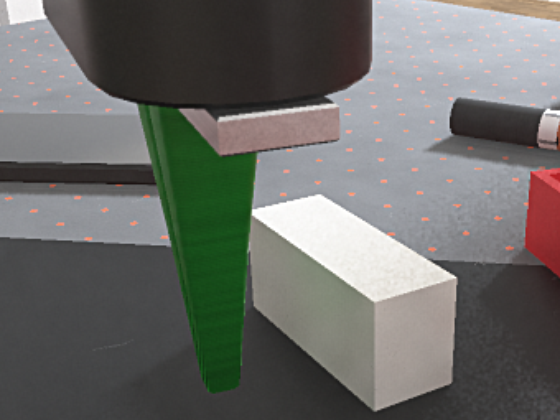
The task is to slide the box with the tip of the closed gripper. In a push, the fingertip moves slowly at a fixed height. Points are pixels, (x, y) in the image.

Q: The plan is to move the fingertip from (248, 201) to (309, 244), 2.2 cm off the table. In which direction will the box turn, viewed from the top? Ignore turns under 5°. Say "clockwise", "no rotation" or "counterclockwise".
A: no rotation
